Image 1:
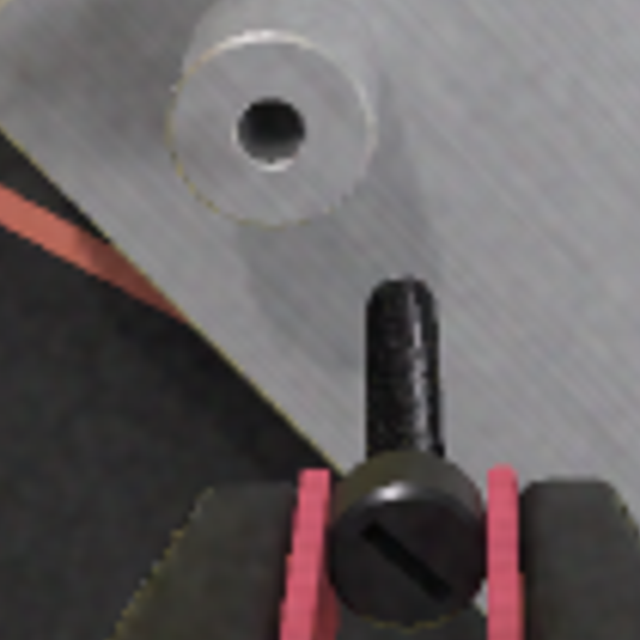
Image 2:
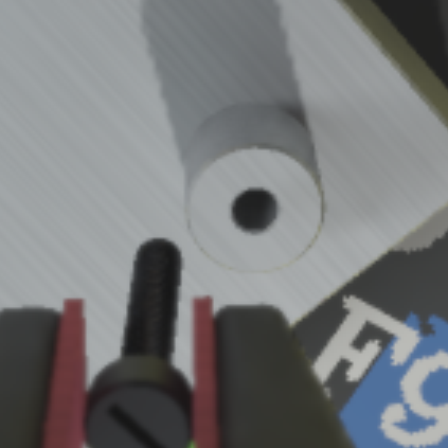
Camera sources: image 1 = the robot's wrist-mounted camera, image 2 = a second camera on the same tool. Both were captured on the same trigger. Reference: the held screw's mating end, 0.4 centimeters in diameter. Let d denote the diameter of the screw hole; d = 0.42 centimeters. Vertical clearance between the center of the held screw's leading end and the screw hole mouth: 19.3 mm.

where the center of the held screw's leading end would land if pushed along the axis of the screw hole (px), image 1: (409, 183)
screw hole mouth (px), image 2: (255, 210)
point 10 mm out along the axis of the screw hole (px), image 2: (259, 252)
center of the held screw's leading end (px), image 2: (158, 258)
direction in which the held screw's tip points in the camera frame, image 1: [-0.04, -0.42, 0.91]
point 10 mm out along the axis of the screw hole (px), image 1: (257, 191)
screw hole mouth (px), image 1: (270, 133)
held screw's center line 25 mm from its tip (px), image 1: (406, 515)
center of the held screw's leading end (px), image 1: (401, 306)

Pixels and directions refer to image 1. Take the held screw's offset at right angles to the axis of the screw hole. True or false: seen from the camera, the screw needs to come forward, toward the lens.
True

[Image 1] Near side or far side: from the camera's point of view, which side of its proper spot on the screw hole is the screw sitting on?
Far side
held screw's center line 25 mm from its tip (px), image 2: (141, 400)
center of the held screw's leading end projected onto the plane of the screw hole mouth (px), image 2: (161, 177)

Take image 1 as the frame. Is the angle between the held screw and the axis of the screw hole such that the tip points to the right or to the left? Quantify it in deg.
left, 2 deg

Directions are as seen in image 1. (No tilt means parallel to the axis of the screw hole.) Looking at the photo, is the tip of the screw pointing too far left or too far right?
It's pointing too far left.
